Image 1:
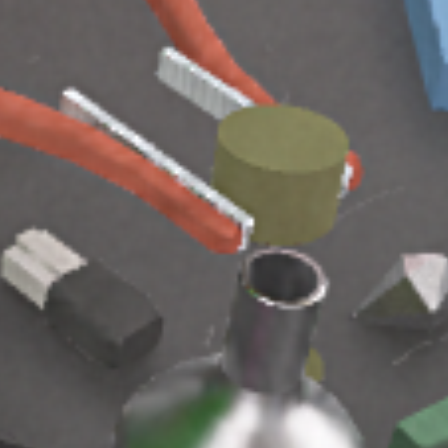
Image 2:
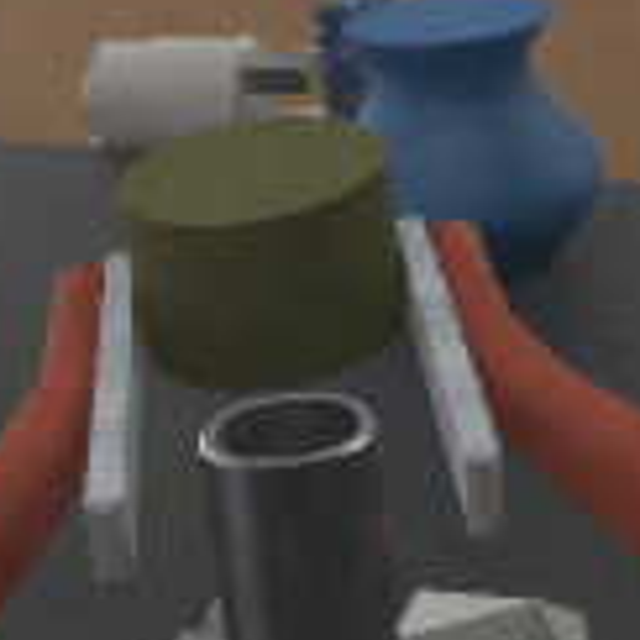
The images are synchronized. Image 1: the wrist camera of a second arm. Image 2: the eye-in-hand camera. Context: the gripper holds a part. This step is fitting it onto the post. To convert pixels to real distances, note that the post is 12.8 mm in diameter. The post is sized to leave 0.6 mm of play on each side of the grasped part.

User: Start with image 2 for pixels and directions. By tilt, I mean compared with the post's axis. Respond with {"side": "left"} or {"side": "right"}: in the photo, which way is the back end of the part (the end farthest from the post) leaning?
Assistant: {"side": "left"}
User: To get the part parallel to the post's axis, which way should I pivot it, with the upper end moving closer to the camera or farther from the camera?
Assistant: Farther
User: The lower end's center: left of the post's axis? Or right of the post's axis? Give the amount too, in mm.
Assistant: 0 mm
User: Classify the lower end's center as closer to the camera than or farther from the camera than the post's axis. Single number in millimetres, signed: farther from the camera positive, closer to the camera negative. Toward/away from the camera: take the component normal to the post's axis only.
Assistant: -4
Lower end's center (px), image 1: [271, 211]
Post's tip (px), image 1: [283, 276]
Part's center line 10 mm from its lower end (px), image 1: [281, 150]
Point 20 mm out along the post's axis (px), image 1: [308, 165]
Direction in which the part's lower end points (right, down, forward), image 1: [-0.06, 0.78, 0.62]
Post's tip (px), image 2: [287, 427]
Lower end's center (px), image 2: [277, 329]
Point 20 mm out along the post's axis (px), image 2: [254, 160]
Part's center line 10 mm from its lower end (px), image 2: [255, 195]
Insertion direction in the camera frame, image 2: [0.10, 0.96, 0.26]
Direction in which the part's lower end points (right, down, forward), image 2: [0.14, 0.93, 0.35]
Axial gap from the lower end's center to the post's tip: 9 mm
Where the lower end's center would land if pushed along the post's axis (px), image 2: [292, 453]
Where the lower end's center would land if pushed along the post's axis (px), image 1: [260, 260]
